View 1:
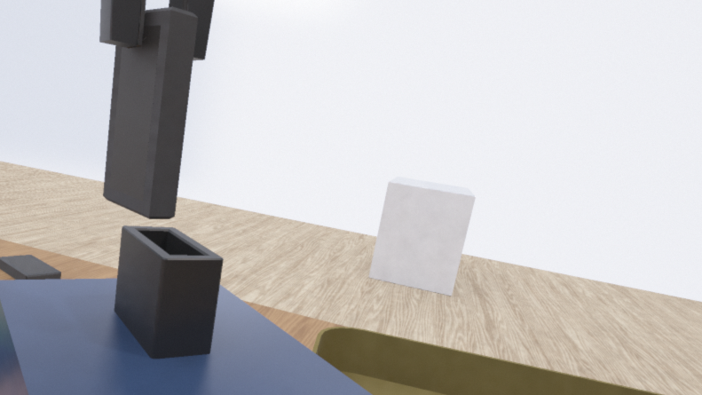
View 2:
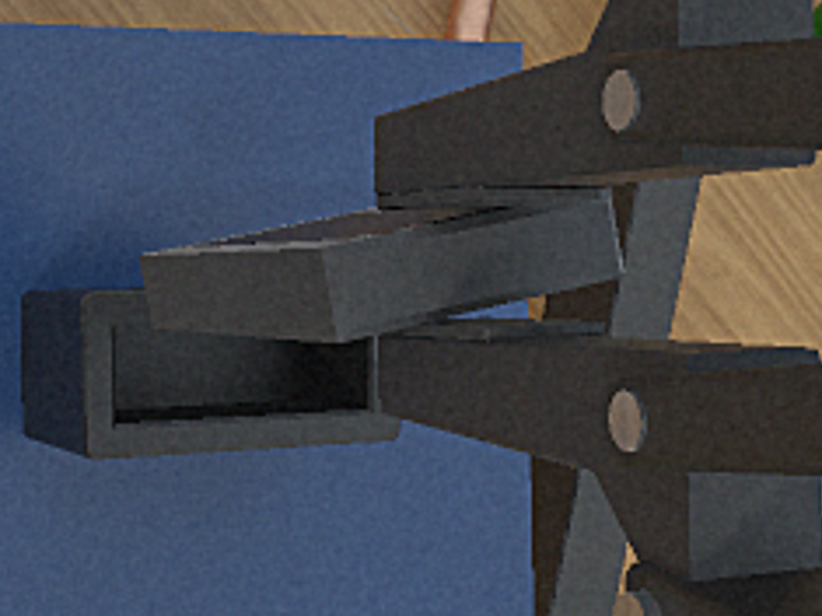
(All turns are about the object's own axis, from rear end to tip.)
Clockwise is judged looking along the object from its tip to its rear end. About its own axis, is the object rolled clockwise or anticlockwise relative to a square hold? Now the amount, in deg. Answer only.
10° clockwise

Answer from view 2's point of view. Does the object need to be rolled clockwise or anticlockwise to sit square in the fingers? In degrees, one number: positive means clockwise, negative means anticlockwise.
+10

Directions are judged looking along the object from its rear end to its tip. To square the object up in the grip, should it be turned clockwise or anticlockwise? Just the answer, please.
clockwise
